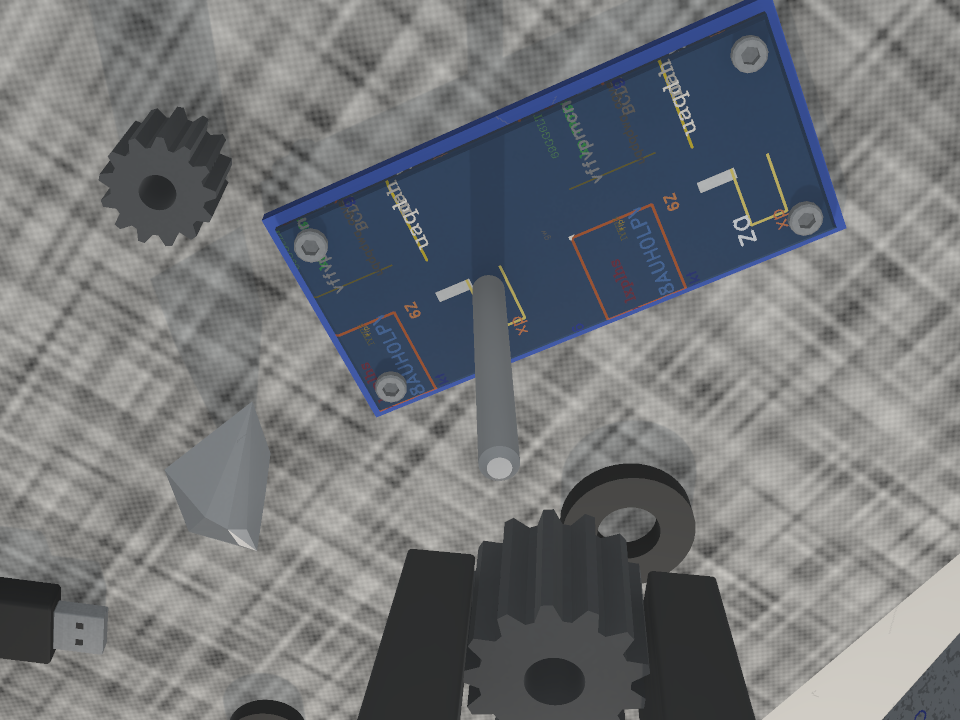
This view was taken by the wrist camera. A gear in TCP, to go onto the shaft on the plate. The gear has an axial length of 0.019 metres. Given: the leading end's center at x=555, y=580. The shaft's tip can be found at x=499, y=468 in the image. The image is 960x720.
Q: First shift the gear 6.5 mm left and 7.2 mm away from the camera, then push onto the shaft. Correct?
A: Not yet. Tilt the gear's rear end 5° right and 2° away from the camera, pivoting on its leading end. Then make that move, and push it straight on.
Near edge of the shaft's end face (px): x=498, y=457
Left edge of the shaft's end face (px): x=486, y=469
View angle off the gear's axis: 37°
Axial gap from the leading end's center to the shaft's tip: 37.2 mm
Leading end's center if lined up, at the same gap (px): x=509, y=627
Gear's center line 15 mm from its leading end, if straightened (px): x=565, y=663
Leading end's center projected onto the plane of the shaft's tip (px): x=537, y=426
